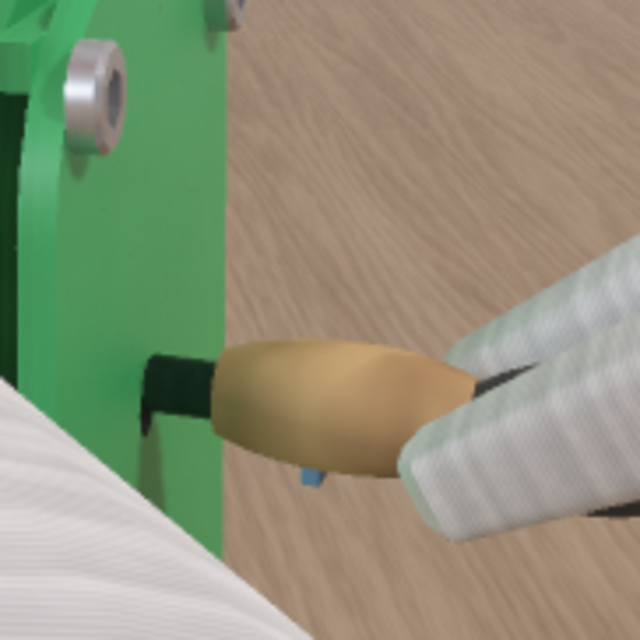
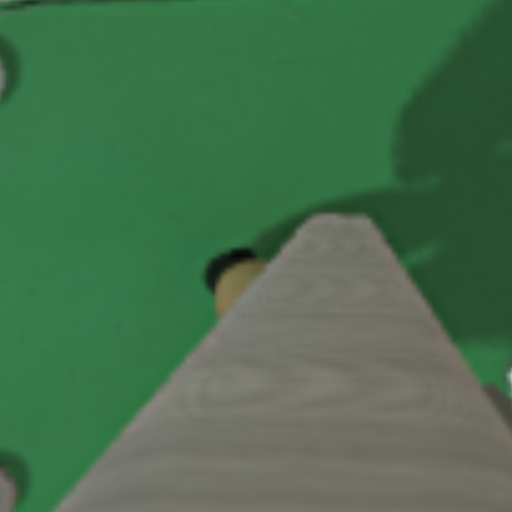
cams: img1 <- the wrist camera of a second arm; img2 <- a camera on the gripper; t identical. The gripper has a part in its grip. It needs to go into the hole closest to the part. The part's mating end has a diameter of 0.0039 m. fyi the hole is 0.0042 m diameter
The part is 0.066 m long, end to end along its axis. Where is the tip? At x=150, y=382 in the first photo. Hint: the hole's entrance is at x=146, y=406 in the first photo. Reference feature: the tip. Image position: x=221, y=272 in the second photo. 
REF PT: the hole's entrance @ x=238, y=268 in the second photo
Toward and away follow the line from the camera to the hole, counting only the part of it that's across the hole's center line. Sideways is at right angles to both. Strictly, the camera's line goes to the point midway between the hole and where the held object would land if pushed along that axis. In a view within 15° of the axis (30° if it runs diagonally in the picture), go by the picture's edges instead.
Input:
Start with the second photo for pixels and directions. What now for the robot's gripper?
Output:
Swing the part's back end 2° toward the camera, pivoting on its tip. Shift the part 1.3 mm up in the image and 1.3 mm away from the camera. Then slide it straight in.
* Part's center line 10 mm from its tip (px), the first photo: x=298, y=401
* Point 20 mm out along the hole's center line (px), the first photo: x=453, y=437
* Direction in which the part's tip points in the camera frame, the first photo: [-0.91, -0.08, 0.41]
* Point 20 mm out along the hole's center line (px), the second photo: x=340, y=342
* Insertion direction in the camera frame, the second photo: [-0.50, -0.20, 0.84]
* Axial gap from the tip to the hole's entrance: 0.2 mm
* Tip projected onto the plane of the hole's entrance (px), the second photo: x=220, y=272
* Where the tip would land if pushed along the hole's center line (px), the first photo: x=146, y=382
